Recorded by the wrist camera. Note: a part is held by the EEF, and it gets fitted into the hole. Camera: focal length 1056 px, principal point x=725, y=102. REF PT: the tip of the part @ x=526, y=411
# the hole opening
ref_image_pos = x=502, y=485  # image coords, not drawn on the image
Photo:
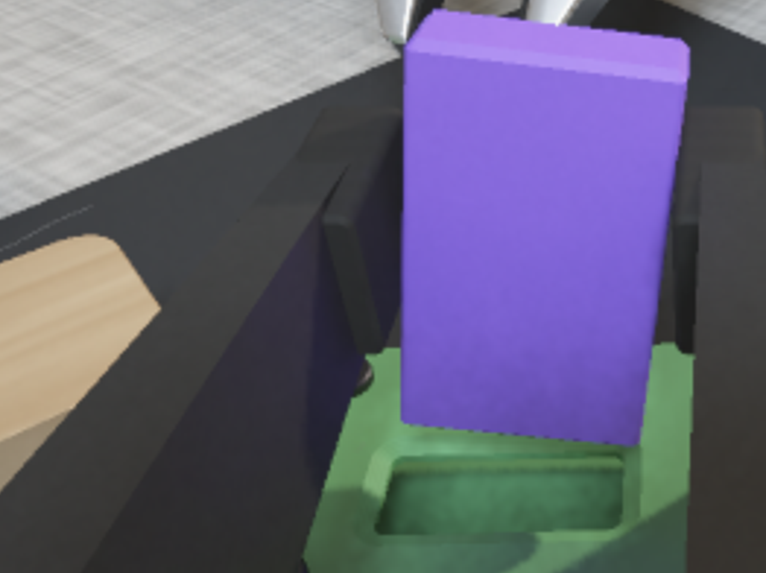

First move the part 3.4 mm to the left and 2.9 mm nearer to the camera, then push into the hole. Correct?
Not yet. Swing the part's upper end 8 degrees to the left and 5 degrees nearer to the camera, pivoting on its tip. Roll it 3 degrees anticlockwise, as seen from its upper end. Then make that move, and guide it straight in.

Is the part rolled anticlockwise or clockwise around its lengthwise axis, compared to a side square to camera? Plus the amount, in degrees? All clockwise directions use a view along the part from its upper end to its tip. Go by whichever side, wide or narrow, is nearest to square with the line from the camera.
6 degrees clockwise
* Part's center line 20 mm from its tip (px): x=538, y=253
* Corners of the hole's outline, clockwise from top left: x=391, y=449, x=624, y=444, x=621, y=523, x=369, y=529
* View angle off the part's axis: 49 degrees
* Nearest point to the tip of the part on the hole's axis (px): x=496, y=437
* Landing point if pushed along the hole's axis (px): x=531, y=458
